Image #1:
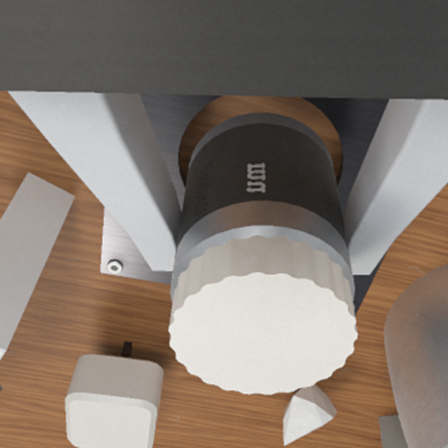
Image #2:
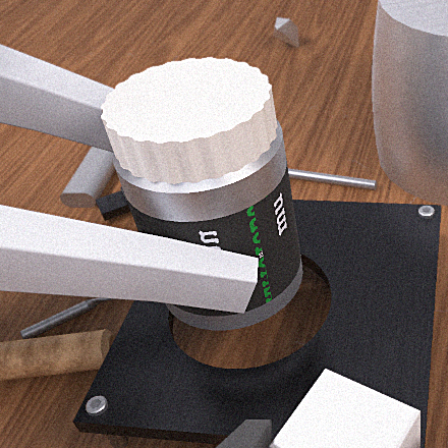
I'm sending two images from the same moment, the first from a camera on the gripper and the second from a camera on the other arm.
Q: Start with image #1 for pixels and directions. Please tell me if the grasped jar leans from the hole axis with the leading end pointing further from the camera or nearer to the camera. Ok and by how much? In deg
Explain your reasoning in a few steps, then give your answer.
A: If it were straight, the grasped jar would be seen about 33° from end-on
It's seen about 34° from end-on
Its tail end leans 34 - 33 = 1° further from the camera, so its leading end points nearer to the camera
Answer: nearer, 1°
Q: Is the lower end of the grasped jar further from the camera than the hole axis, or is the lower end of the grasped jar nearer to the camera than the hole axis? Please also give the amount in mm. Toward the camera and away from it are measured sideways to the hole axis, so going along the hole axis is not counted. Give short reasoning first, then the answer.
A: Image #1: leading end at [261, 174], hole at [260, 166]
Image #2: leading end at [234, 281], hole at [250, 301]
Let g be the gap along the axis, d the offset away from image #1's camera, and s the offset to the right in image #1
s ≈ 0.3 mm
In image #1 it looks 2.6 mm out along the axis: 0.53 g + 0.85 d = 2.6
In image #2 it looks 8.0 mm out along the axis: 0.69 g - 0.17 d + 0.7 s = 8.0
Solving: g = 10.4 mm, d = -3.5 mm
Answer: nearer, 3.5 mm
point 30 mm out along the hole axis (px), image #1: [259, 220]
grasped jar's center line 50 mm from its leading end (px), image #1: [262, 284]
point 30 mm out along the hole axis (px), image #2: [232, 237]
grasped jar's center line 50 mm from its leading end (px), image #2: [202, 155]
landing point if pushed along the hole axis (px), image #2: [240, 302]
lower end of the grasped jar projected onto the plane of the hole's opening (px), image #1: [261, 157]
